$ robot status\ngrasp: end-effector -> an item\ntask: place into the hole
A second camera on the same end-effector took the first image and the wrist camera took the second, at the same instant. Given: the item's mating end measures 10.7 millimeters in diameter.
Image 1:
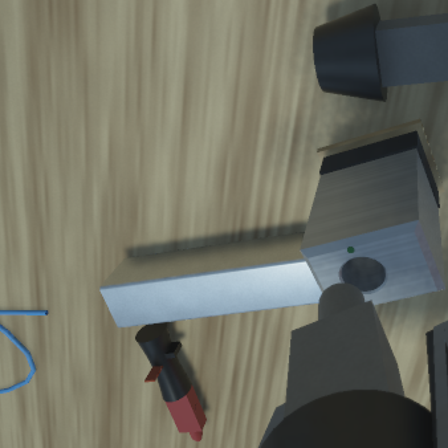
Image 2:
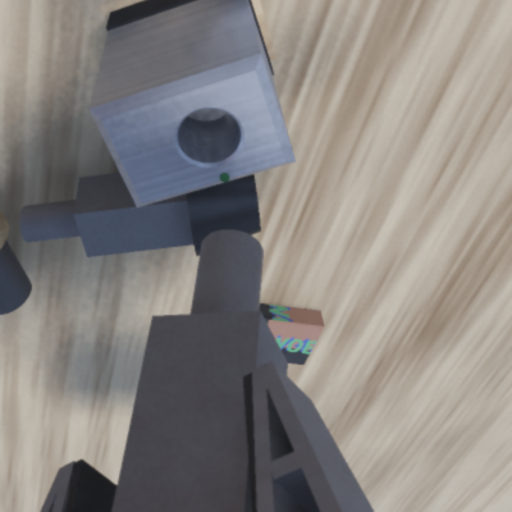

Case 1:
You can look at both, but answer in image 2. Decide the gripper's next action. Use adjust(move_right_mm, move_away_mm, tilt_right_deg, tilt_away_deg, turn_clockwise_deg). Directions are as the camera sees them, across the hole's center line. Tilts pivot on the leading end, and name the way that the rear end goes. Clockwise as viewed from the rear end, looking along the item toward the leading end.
adjust(-2.4, -10.0, 10, -14, 0)
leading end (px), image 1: [341, 302]
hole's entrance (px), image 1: [363, 275]
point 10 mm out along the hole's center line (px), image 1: [360, 303]
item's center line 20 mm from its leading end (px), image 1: [346, 356]
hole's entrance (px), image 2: [209, 138]
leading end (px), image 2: [232, 247]
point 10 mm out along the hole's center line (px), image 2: [211, 167]
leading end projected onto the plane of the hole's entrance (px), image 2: [225, 180]
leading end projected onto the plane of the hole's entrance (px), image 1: [349, 247]
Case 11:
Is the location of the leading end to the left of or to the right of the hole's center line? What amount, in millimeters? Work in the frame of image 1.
4.5 mm left
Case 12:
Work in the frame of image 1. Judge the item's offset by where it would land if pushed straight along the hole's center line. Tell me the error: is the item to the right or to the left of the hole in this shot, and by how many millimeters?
To the left, 4.5 millimeters
